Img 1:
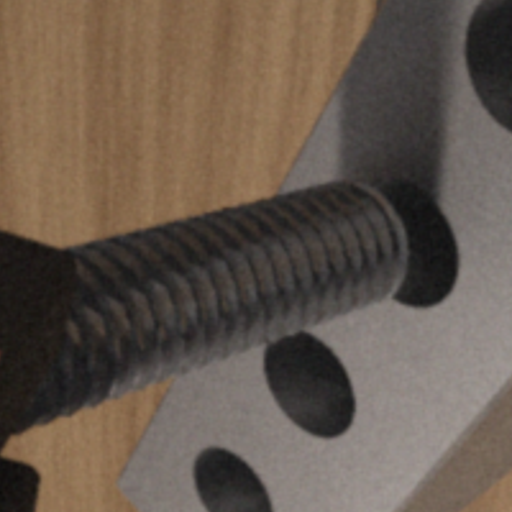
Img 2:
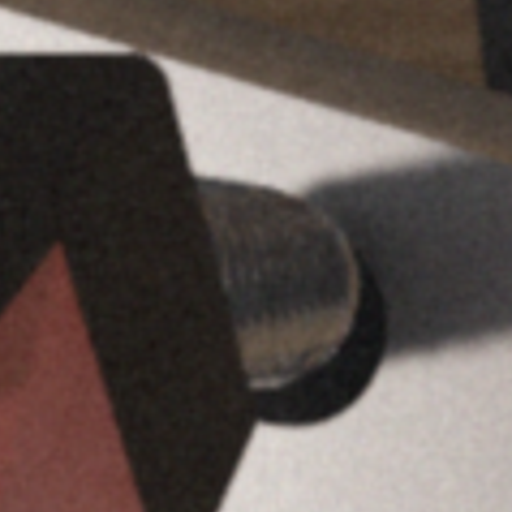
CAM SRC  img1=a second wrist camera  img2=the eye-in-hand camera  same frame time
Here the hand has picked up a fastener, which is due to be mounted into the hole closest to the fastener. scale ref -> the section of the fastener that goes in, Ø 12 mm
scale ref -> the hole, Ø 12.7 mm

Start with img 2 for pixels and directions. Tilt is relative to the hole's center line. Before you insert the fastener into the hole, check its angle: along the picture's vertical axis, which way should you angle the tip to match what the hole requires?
Up
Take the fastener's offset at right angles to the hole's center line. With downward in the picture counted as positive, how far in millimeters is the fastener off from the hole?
-2.5 mm
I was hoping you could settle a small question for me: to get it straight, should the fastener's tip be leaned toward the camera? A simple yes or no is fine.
Yes
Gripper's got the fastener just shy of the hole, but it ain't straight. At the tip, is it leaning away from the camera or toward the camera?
Away
